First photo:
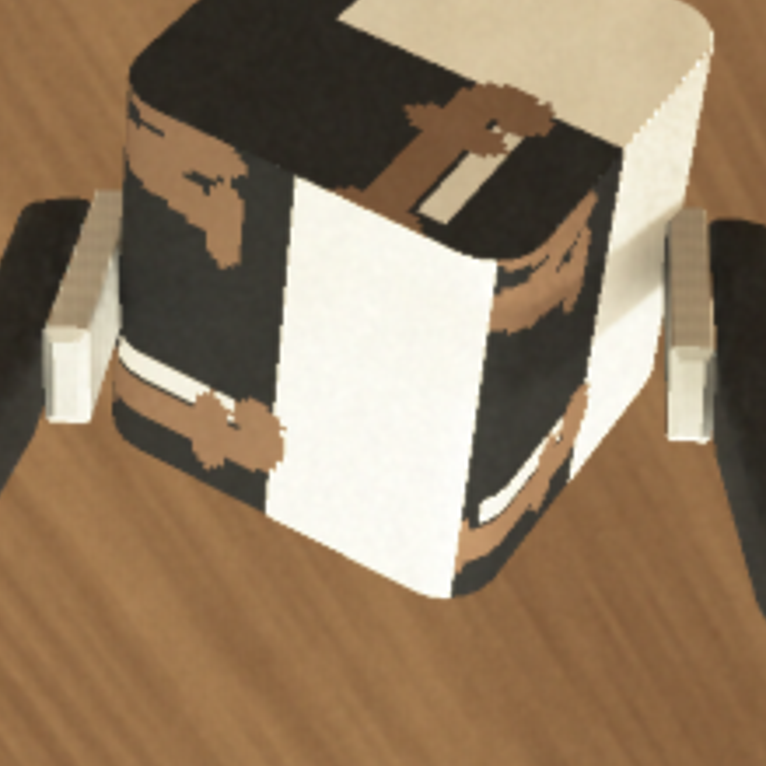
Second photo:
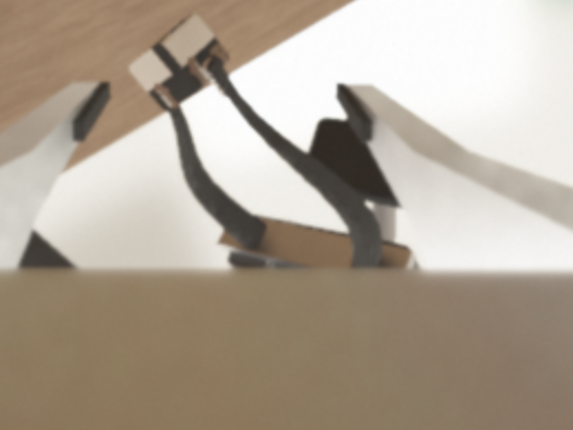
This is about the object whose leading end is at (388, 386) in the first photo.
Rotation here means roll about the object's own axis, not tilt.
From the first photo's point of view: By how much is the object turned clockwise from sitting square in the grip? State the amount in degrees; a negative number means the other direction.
27
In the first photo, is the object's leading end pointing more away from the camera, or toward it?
Away
